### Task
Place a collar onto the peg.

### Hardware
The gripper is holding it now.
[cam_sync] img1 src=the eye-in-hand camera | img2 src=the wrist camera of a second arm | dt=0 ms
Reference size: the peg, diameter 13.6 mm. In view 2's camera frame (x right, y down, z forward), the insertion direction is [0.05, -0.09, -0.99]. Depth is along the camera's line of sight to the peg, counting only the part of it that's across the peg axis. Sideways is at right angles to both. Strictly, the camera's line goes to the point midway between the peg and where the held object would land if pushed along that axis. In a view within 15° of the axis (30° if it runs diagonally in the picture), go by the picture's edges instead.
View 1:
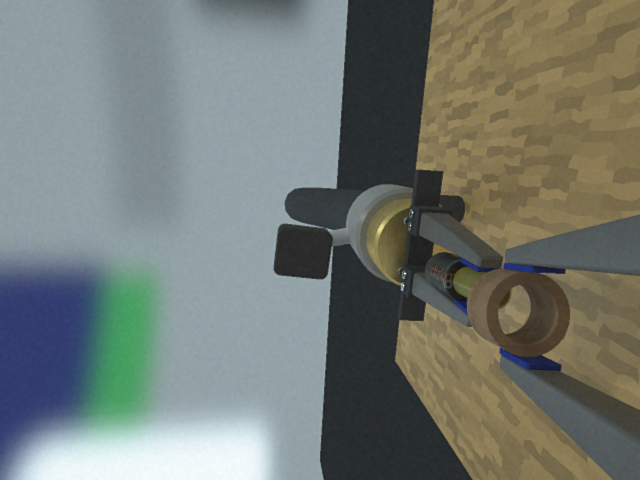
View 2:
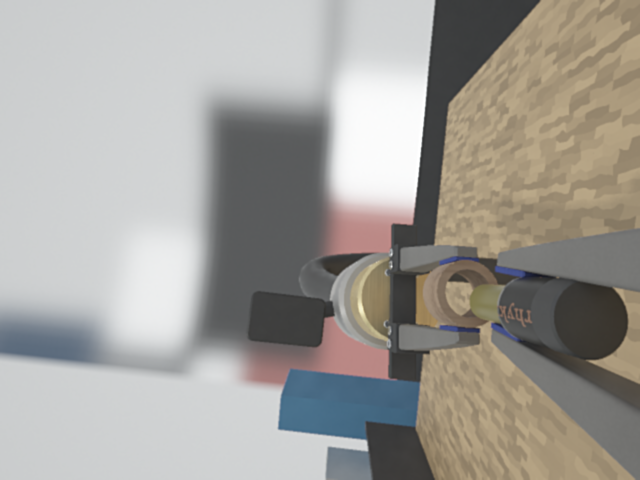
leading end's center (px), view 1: (503, 306)
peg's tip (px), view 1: (497, 294)
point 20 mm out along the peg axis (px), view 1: (531, 308)
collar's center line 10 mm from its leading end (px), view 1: (519, 311)
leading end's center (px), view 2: (468, 293)
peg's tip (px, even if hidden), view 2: (483, 301)
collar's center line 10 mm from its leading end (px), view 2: (457, 294)
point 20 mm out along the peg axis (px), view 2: (461, 297)
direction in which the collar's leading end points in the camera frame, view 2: [0.10, -0.18, -0.98]
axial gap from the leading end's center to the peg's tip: 8.3 mm
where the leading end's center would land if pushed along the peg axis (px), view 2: (478, 294)
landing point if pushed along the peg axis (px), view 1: (491, 300)
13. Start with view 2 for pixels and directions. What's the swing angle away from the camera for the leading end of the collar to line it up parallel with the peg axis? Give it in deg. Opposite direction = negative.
-2
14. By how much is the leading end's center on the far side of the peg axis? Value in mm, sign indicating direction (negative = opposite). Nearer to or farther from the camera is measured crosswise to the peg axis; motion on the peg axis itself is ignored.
-2.4
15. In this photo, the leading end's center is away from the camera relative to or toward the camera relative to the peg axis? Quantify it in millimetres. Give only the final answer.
2.4 mm toward
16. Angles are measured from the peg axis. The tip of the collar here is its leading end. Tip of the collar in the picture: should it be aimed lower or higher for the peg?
lower
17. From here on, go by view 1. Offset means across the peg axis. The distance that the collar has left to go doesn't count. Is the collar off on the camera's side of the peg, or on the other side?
the camera's side
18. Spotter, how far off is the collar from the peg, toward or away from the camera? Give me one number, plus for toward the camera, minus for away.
+1.1 mm
